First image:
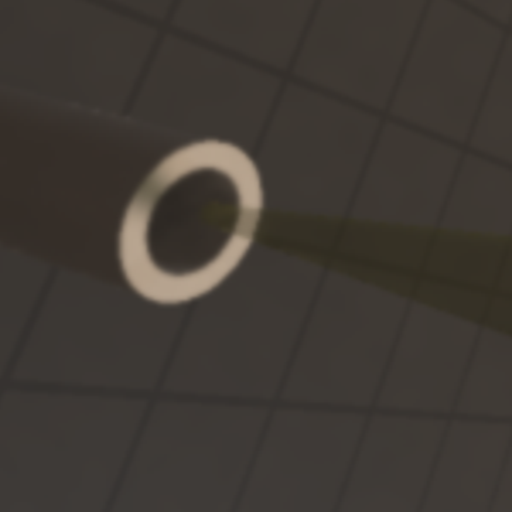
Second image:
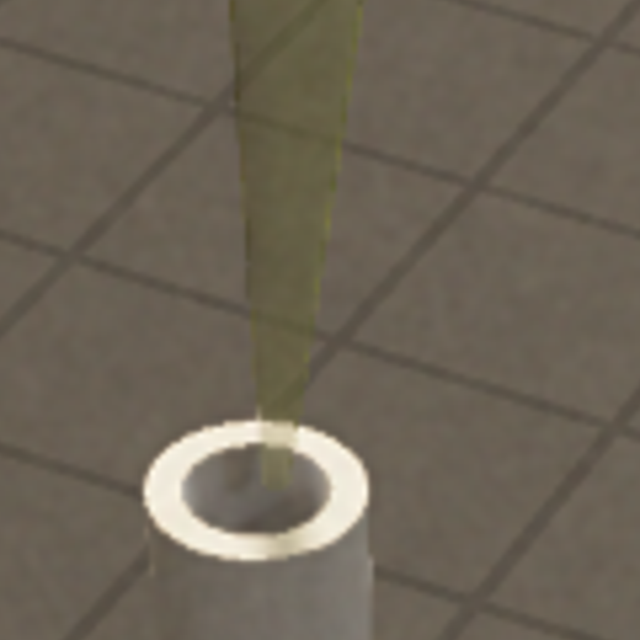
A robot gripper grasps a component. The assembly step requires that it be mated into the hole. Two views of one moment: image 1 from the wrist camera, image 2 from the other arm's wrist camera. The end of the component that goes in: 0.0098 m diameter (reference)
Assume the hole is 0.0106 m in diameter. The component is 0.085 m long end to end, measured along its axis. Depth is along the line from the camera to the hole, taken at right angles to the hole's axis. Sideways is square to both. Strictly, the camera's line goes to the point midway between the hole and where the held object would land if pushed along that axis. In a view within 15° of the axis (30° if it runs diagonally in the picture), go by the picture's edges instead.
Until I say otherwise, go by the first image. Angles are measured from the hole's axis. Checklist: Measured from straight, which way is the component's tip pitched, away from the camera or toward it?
The tip is pitched 3° toward the camera.
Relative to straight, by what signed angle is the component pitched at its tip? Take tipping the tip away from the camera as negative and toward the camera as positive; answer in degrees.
+3°
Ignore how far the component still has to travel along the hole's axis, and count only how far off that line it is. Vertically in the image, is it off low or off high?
High
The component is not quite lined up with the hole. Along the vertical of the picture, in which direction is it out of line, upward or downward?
Upward
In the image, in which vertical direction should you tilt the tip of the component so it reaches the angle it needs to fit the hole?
Up
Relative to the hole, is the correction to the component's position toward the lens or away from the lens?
Toward the lens
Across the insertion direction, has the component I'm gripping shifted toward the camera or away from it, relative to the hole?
It has shifted away from the camera.
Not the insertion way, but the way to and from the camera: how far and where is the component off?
0.9 mm too far from the camera
